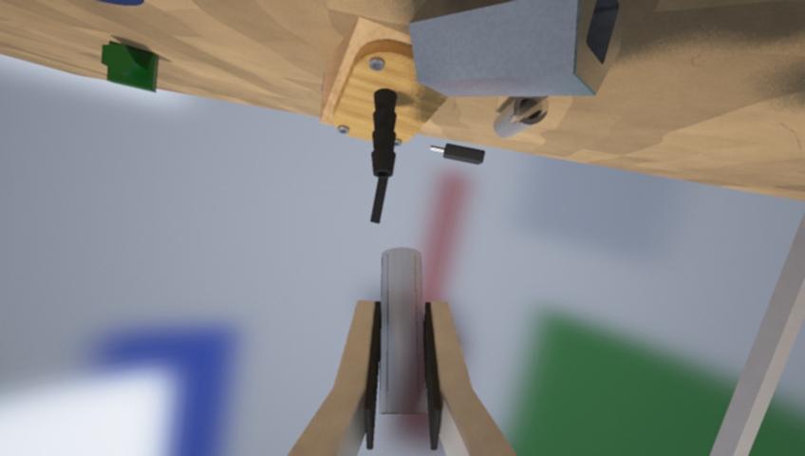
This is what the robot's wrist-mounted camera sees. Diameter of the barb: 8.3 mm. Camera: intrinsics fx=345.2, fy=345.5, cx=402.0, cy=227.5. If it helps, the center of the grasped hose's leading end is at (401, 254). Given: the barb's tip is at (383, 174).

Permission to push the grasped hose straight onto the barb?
No. Swing the grasped hose's back end 10° away from the camera, pivoting on its leading end. Move the grasped hose 7 mm left and 5 mm toward the camera. Then push it straight on.
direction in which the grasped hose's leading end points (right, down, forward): [-0.01, -0.90, 0.44]
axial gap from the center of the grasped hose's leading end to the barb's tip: 26 mm
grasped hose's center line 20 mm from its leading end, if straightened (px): (400, 318)
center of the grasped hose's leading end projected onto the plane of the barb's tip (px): (402, 180)
